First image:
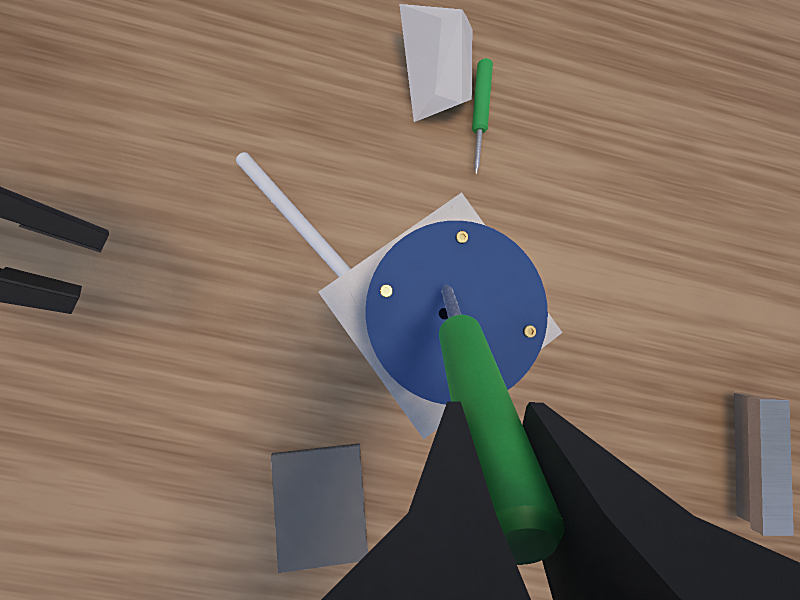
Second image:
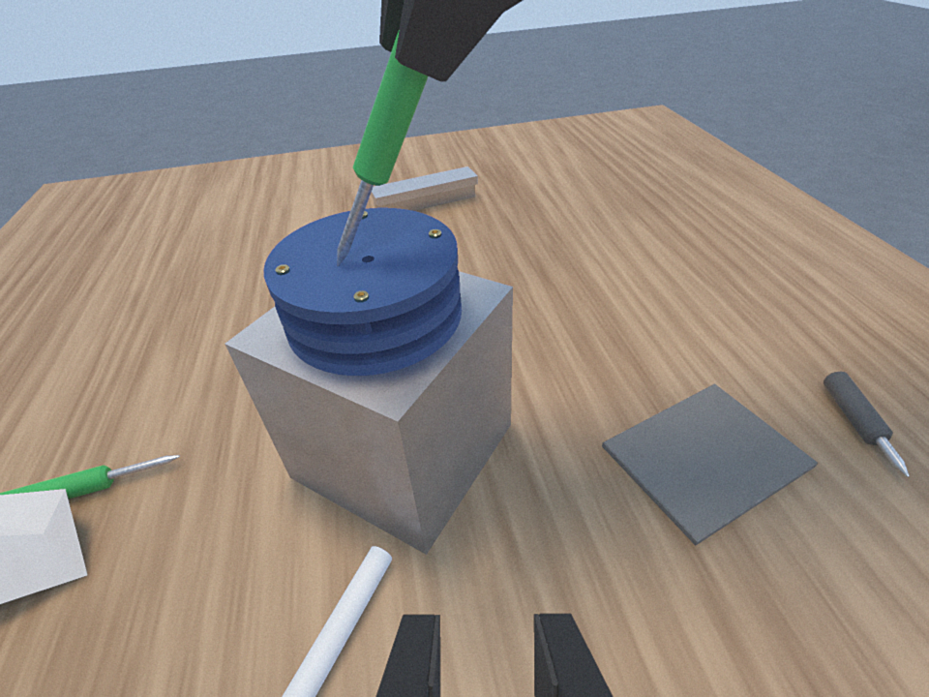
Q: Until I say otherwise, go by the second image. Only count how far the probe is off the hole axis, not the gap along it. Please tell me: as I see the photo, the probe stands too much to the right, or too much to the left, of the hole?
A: Too much to the left
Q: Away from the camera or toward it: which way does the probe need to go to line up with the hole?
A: away
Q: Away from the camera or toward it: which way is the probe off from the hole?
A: toward
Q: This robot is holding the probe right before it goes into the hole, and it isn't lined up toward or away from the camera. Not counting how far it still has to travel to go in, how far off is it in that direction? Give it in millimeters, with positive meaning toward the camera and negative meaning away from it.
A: +1.4 mm
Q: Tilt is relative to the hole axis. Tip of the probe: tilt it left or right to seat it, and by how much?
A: Right by 29.2°
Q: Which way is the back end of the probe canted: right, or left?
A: It's canted right.
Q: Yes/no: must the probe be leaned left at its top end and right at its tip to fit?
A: yes
